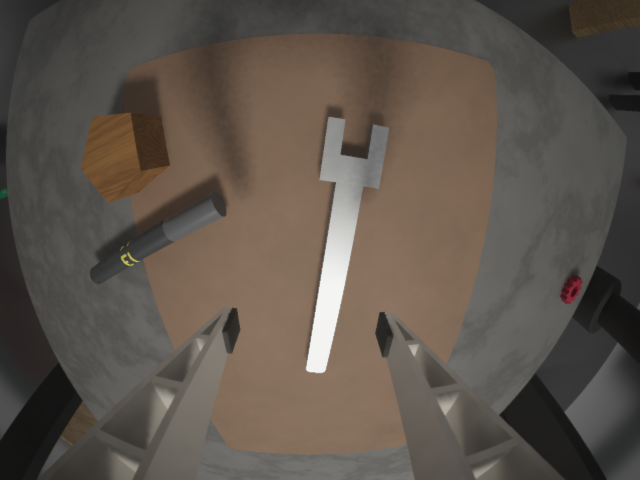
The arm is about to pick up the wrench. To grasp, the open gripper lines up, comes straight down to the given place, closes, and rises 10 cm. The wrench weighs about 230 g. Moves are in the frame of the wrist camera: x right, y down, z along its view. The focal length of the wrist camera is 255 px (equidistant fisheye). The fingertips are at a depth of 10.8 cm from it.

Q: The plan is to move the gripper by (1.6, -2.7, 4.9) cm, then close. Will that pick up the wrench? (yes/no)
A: yes

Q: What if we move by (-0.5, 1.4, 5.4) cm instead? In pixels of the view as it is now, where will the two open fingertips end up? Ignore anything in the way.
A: (257, 314) and (350, 317)

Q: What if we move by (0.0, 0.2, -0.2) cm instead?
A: (238, 325) and (377, 329)
